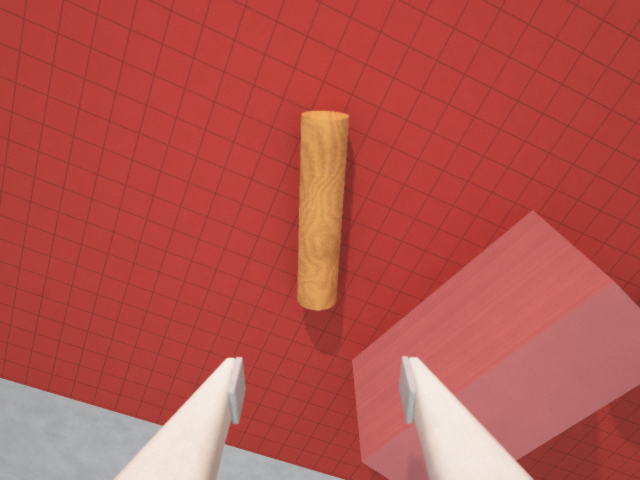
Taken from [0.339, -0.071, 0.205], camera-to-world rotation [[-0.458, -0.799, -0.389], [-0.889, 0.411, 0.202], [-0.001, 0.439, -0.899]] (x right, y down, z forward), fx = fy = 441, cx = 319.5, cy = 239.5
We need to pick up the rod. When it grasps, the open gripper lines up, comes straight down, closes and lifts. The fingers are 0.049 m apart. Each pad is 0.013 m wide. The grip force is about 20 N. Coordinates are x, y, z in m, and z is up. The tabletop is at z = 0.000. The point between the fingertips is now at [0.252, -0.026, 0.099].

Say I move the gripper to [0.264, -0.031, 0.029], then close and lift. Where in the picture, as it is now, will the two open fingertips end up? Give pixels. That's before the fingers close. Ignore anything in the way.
[264, 238] and [374, 237]

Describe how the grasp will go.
The fingers miss it, and close on air.

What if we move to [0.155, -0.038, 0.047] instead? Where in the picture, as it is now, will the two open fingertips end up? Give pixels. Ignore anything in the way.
[382, 422] and [479, 422]

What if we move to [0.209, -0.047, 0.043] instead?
[351, 335] and [458, 334]

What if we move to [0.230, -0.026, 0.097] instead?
[278, 412] and [424, 412]

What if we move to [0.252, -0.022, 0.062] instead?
[250, 309] and [375, 309]
